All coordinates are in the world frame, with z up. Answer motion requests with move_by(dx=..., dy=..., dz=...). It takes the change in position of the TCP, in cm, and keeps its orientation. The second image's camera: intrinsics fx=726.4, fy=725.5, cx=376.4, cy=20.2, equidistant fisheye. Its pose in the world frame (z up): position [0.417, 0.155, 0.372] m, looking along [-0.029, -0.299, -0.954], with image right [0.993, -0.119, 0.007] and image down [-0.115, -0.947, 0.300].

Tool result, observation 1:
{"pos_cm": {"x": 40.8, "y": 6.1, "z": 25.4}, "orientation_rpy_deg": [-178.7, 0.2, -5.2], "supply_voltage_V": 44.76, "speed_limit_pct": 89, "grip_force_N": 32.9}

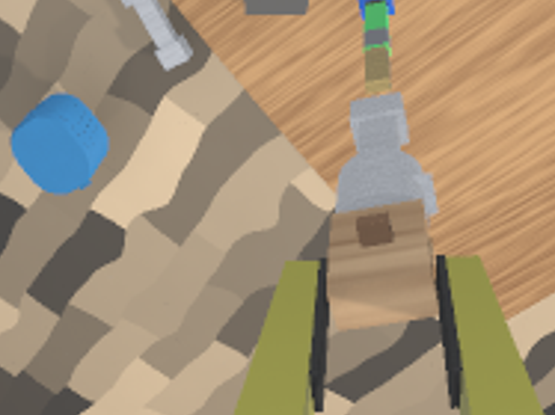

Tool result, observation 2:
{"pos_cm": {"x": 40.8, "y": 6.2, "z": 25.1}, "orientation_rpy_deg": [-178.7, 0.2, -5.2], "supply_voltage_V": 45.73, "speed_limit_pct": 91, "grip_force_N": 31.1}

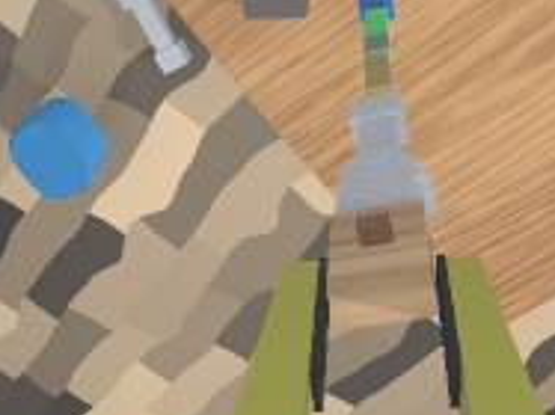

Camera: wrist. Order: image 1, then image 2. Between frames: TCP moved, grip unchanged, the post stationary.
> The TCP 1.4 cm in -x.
move_by(dx=-1.4, dy=0.0, dz=0.0)
